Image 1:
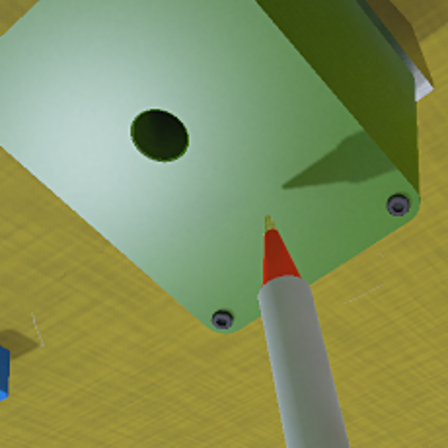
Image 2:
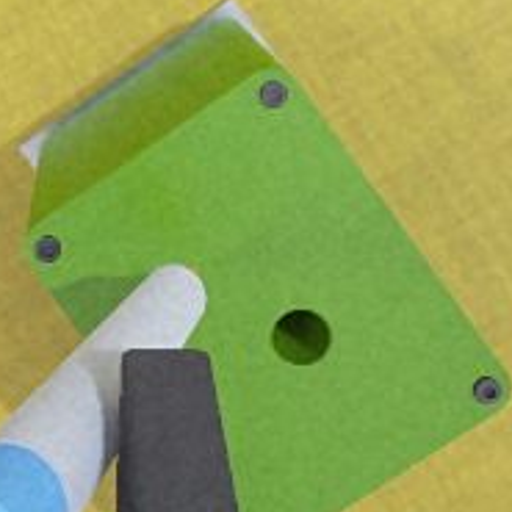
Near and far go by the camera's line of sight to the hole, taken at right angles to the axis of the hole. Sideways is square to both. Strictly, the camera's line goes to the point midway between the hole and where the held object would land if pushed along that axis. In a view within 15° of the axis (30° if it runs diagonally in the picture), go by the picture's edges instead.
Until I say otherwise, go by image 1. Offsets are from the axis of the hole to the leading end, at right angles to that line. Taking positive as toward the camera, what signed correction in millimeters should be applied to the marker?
+5 mm
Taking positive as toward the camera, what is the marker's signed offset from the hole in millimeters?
-5 mm
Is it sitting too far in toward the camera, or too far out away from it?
Too far out away from it
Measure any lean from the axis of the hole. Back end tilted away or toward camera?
away
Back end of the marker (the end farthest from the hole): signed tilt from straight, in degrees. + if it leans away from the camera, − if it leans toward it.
4°
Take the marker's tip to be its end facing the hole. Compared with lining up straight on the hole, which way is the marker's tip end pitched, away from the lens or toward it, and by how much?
Toward the lens, 4°
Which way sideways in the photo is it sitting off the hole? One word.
right
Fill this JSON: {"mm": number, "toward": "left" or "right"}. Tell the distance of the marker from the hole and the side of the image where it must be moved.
{"mm": 28, "toward": "left"}
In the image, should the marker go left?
Yes
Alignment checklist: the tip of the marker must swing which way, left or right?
right
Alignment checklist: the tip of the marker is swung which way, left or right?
left
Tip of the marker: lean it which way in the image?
Right
